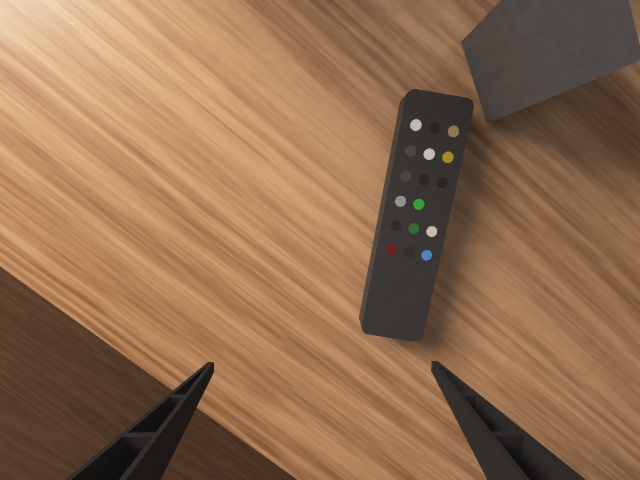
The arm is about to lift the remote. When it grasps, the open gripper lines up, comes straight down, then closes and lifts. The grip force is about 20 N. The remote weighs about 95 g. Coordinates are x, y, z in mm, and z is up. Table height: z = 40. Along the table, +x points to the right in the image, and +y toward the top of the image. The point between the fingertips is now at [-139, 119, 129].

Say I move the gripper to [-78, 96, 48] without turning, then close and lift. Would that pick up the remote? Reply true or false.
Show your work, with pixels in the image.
Open fingertips: [336, 338] and [478, 337]
Their height above the table: 8 mm
Way in: clear.
The fingers overlap it by 9 mm from their tips.
They meet a corner or a slope.
That's too steep for friction to hold.
Answer: false

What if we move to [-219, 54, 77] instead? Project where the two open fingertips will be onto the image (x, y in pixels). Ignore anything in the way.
[122, 417] and [278, 417]

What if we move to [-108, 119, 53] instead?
[293, 309] and [441, 308]

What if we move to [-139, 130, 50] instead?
[249, 293] and [395, 292]

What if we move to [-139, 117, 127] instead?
[215, 367] and [429, 366]

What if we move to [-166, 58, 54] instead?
[214, 392] and [356, 391]

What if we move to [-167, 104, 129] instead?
[157, 396] and [371, 395]

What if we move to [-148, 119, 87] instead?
[220, 330] and [393, 329]
